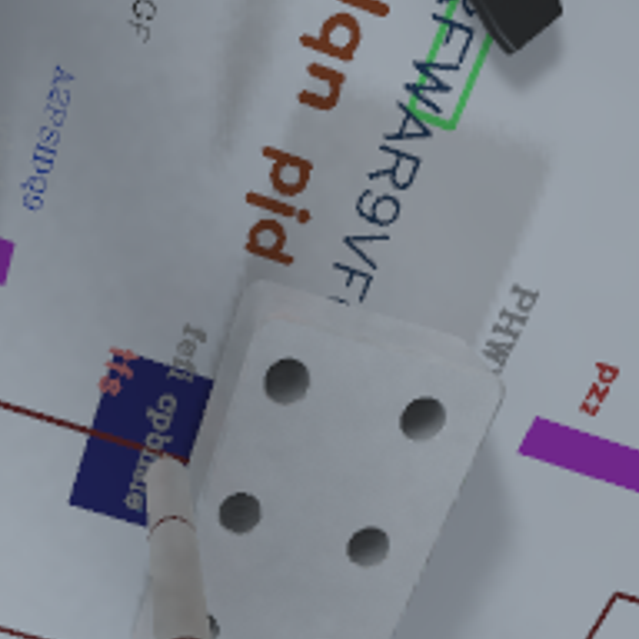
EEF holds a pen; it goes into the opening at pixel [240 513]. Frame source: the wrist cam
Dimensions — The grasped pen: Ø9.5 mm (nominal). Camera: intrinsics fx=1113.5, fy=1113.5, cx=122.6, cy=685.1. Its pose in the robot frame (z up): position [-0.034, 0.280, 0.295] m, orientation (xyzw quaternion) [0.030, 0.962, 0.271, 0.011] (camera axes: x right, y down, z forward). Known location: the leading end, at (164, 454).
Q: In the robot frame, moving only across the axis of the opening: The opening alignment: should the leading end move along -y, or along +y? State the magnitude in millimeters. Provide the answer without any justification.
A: +y, 19.6 mm
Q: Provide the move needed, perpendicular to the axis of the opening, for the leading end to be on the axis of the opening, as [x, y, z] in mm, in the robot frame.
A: [-18.3, 19.6, 0.0]
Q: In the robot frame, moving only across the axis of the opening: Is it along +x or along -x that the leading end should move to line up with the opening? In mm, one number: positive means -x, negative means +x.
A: 18.3
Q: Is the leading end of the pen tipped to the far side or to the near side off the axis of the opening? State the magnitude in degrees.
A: 0°
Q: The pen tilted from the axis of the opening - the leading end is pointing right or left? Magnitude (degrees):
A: 0°
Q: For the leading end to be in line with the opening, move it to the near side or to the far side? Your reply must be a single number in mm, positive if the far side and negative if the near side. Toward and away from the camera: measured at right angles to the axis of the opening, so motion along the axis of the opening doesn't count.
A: 21.6
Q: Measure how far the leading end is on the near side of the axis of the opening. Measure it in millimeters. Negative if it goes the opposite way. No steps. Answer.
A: 21.6
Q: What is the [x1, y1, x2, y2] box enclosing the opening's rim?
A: [219, 493, 261, 533]
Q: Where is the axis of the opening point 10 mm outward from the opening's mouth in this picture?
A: (243, 529)
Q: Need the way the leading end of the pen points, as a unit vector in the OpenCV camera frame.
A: [0.00, -0.52, 0.85]
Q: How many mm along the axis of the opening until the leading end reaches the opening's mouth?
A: 8.6 mm
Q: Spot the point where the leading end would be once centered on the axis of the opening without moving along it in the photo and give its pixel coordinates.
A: (243, 527)
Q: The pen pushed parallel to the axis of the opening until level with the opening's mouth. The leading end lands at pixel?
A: (163, 442)
